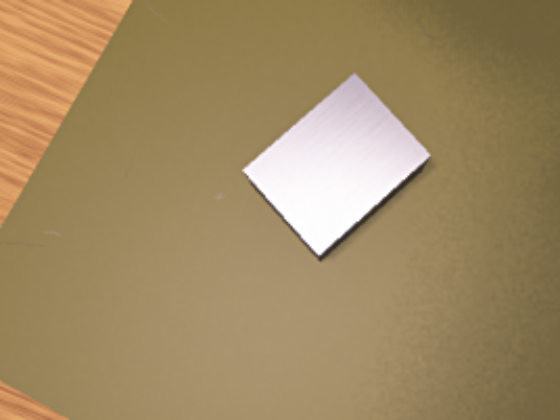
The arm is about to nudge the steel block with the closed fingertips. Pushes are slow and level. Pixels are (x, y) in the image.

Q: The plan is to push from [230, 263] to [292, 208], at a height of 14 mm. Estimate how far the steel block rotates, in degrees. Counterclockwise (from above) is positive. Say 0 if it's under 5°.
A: 0
